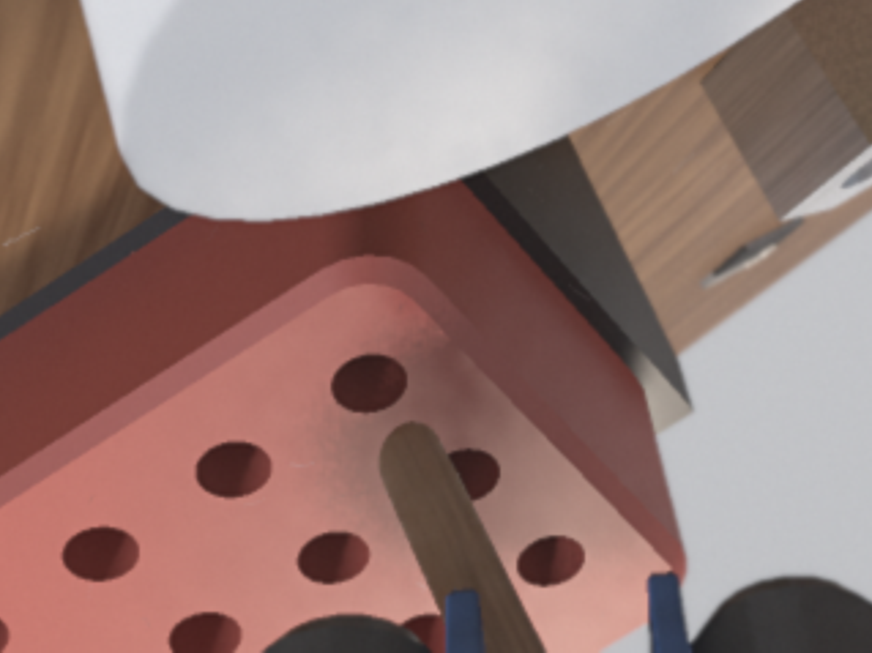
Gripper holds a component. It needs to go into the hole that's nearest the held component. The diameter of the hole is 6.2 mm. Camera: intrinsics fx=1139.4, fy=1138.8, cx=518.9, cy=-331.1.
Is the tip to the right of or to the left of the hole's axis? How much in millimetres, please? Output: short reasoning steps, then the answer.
Tip at (398, 433), hole at (369, 383)
Gap along the axis ≈ 5.6 mm
Pushed straight in, it lands at (397, 368)
Its miss has a component of 28.1 px to the right
Scale that way ≈ 12.62 px/mm
Offset = 28.1 / 12.62 = 2.2 mm
Answer: 2.2 mm right

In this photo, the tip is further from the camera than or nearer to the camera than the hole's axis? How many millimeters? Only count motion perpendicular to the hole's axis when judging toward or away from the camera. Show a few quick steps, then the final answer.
Tip at (398, 433), hole at (369, 383)
Gap along the axis ≈ 5.6 mm
Pushed straight in, it lands at (397, 368)
Its miss has a component of 12.5 px nearer to the camera
Scale that way ≈ 9.66 px/mm
Offset = 12.5 / 9.66 = 1.3 mm
Answer: 1.3 mm nearer

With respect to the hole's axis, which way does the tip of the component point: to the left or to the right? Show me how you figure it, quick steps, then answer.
Tip at (398, 433)
10 mm back along its center line: (456, 556)
If it were straight, that would be at (402, 572)
The difference has a component of 55.3 px to the right
At about 14.9 px/mm, that's 55.3 / 14.9 = 3.7 mm
Its tail end leans asin(3.7 / 10) = 22° that way, so its tip points to the left
Answer: Left

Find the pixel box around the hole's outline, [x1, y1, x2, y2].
[330, 353, 407, 413]

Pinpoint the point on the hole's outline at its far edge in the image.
(369, 413)

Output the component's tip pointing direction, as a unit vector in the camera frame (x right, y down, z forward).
[-0.48, -0.28, 0.83]

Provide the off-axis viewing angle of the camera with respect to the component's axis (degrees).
55

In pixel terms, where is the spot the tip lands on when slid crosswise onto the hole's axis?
(369, 449)
